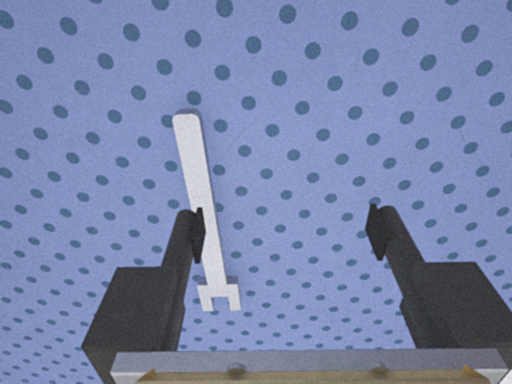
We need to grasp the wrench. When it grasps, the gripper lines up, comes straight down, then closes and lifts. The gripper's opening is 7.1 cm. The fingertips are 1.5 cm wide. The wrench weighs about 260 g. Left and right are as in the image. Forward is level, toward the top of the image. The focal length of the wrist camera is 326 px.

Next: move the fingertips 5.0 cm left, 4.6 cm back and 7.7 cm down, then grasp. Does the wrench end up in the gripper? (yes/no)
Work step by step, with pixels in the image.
Open fingertips: (155, 198) and (254, 197)
Their height above the table: 0.6 cm
Way in: clear.
The fingers overlap it by 0.4 cm from their tips.
Width at the pads: 1.5 cm
Once gripped, the pads press on it head-on.
Weight: about 260 g
Center of mass: (209, 238), 4.1 cm horizontally from the middle of where it's gripped
The pads can hold that.
Answer: yes

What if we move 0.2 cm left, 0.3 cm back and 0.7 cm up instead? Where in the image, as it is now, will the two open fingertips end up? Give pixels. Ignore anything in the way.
(198, 235) and (366, 232)

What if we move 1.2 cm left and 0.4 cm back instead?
(179, 226) and (339, 223)
